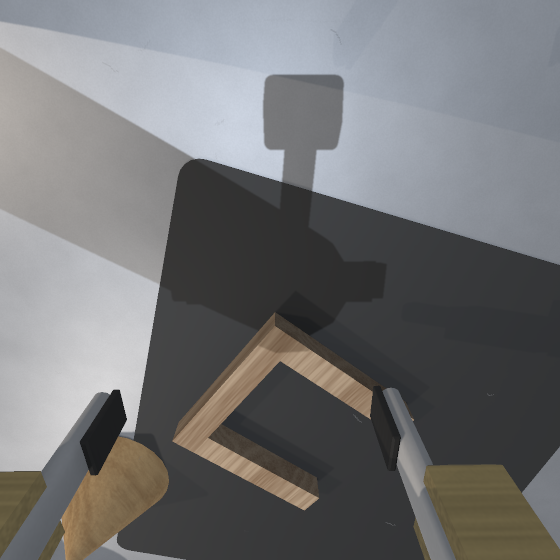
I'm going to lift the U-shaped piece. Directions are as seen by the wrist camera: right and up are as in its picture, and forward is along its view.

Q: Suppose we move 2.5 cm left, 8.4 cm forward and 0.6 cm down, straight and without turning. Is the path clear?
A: Yes

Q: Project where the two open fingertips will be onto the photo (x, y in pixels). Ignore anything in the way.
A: (149, 358) and (283, 356)
